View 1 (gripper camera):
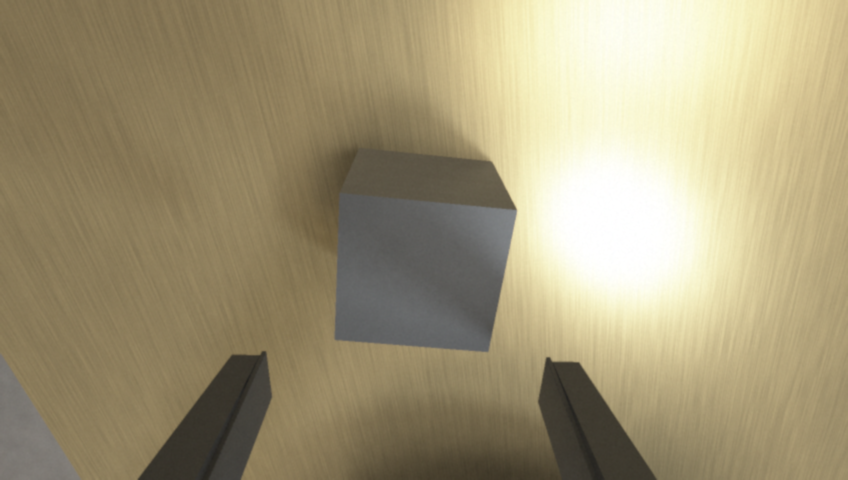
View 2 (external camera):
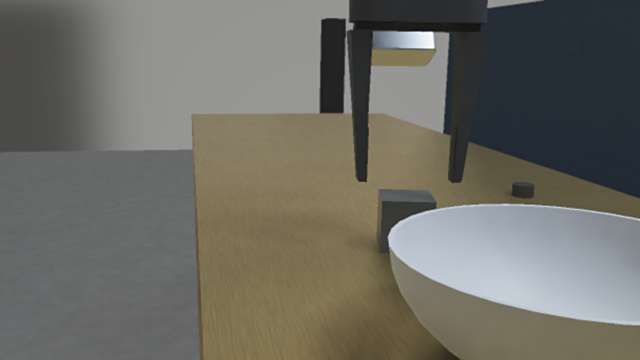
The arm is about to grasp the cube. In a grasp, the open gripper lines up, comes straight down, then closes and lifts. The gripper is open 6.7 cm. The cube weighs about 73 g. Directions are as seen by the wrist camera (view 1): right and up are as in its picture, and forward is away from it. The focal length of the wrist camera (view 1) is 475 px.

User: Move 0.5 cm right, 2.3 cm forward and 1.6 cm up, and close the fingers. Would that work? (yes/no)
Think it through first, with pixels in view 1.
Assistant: Open fingertips: (311, 295) and (538, 301)
Their height above the table: 3.2 cm
Way in: clear.
The fingers overlap it by 1.2 cm from their tips.
Width at the pads: 4.3 cm
Once gripped, the pads press on it head-on.
Weight: about 73 g
Center of mass: (419, 243), 1.4 cm horizontally from the middle of where it's gripped
The pads can hold that.
Answer: yes
